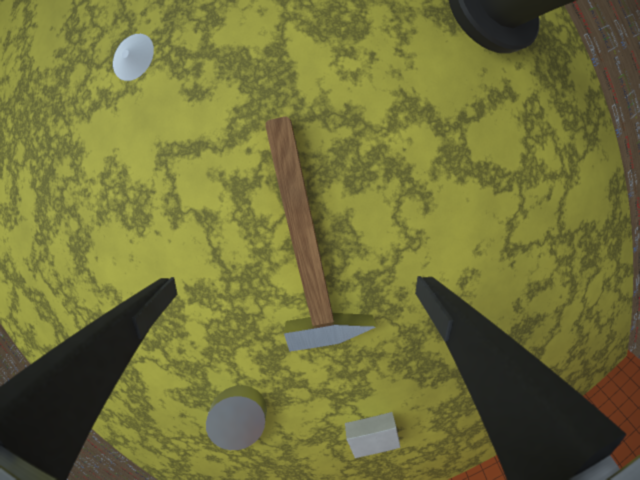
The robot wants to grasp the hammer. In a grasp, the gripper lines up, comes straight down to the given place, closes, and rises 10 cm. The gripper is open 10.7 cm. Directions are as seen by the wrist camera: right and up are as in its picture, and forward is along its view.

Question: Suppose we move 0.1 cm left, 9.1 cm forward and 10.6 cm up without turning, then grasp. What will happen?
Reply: It swings in the fingers, since they grip too far from its center of mass.

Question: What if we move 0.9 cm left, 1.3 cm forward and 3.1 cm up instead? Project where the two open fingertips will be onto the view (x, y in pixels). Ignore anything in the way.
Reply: (170, 219) and (389, 215)

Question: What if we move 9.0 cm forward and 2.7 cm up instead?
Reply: (231, 230) and (378, 229)

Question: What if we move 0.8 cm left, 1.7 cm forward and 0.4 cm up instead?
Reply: (176, 271) and (389, 271)

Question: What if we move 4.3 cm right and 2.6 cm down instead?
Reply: (270, 347) and (494, 333)

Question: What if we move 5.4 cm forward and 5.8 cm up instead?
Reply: (215, 179) and (388, 176)

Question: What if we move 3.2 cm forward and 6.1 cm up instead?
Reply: (202, 168) and (396, 164)

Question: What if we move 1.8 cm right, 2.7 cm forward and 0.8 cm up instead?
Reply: (229, 264) and (431, 262)

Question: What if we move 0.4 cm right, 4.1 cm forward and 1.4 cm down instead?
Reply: (214, 300) and (399, 299)
